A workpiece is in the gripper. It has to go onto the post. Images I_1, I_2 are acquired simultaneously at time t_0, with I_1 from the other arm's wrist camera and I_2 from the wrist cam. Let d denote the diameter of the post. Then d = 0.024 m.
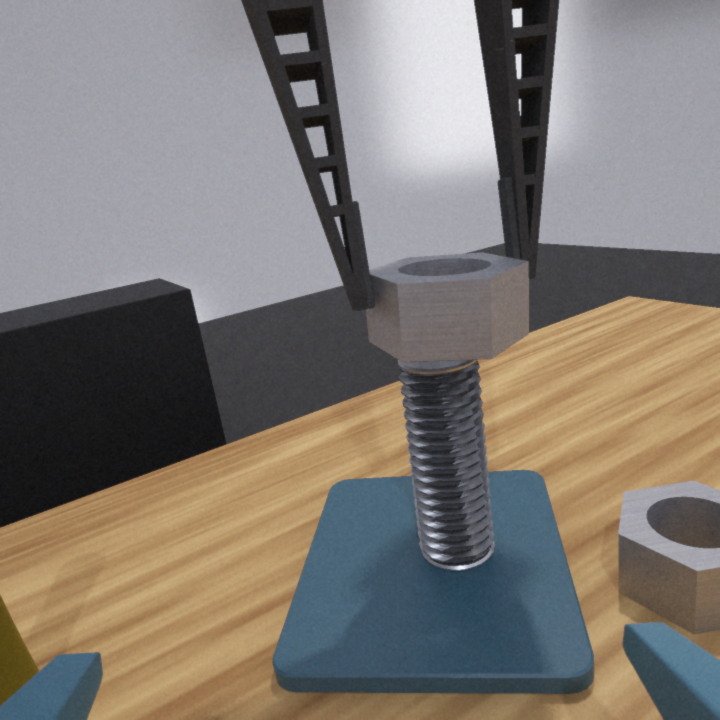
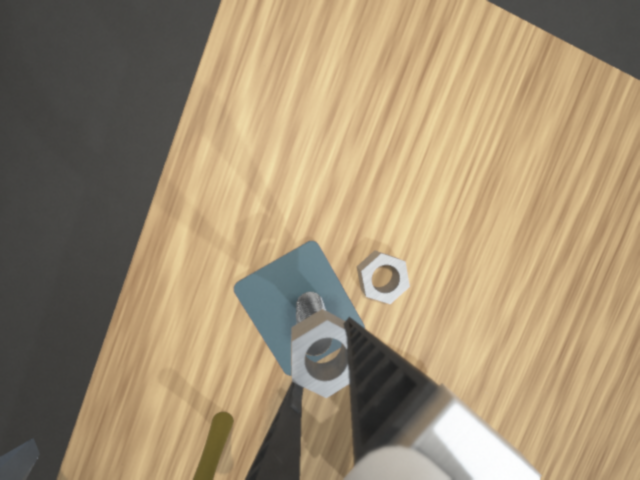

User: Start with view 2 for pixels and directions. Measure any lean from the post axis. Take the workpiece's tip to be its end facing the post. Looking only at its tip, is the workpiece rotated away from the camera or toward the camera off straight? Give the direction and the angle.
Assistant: Away from the camera, 1.6°

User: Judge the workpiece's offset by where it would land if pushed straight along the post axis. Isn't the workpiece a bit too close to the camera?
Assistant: No

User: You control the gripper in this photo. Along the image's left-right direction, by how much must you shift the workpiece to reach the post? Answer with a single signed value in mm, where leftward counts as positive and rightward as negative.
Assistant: +4.0 mm

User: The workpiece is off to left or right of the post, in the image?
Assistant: Right

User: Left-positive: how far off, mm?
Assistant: -4.0 mm

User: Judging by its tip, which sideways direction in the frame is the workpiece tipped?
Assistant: Left

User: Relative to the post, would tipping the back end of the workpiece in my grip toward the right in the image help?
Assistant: No

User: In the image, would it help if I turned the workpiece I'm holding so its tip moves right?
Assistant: Yes
